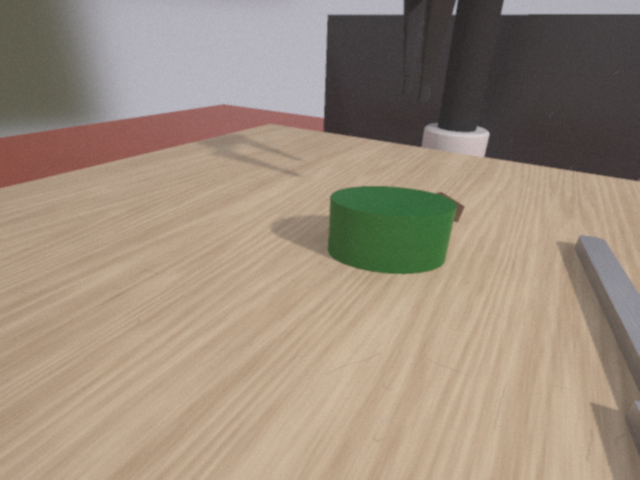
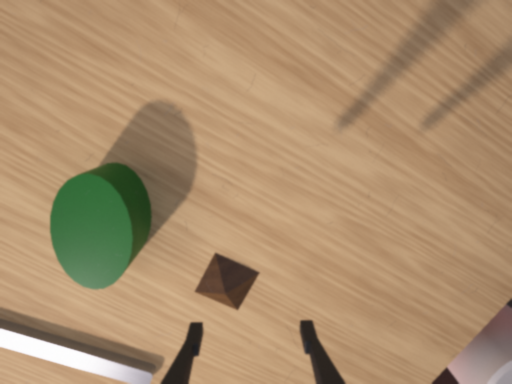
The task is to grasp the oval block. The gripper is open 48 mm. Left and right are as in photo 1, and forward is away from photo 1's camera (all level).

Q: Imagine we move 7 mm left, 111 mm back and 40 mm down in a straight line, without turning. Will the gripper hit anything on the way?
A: No.
